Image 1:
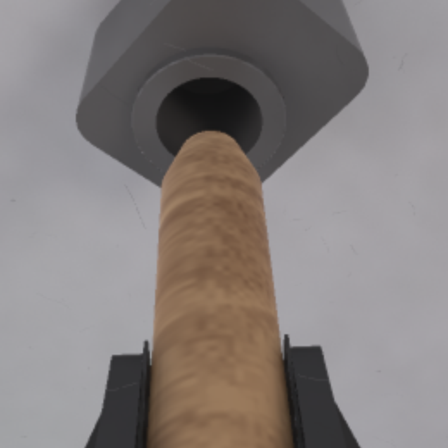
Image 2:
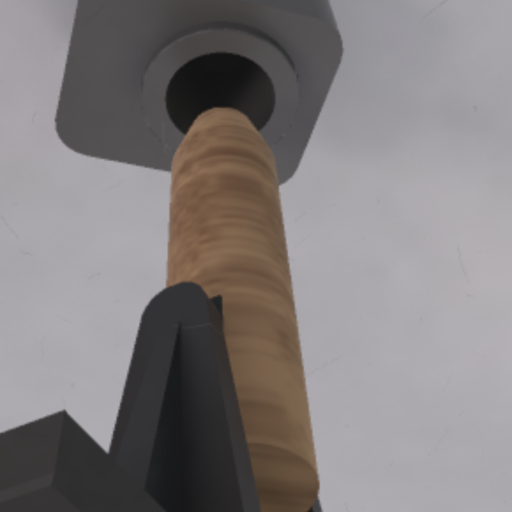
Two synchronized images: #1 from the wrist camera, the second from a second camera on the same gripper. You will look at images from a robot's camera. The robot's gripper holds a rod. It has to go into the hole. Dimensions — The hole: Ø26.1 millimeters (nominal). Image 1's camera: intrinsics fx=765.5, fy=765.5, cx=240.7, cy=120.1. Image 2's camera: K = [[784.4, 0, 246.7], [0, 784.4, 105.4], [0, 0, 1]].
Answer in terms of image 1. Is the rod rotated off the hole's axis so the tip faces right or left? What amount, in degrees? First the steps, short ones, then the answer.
Tip at [210, 156]
50 mm back along its center line: [215, 322]
If it were straight, that would be at [215, 322]
The difference has a component of 0.0 px right
At about 5.74 px/mm, that's 0.0 / 5.74 = 0.0 mm
Its tail end leans asin(0.0 / 50) = 0° that way
So: 0 deg
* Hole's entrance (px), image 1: [209, 123]
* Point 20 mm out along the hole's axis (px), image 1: [211, 172]
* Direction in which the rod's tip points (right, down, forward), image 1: [-0.05, -0.54, 0.84]
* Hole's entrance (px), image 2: [220, 100]
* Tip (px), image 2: [222, 133]
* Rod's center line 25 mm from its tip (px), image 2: [225, 206]
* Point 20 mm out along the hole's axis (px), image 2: [222, 150]
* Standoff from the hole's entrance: 13.6 mm
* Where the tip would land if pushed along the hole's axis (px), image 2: [220, 100]
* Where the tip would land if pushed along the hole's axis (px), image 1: [209, 123]
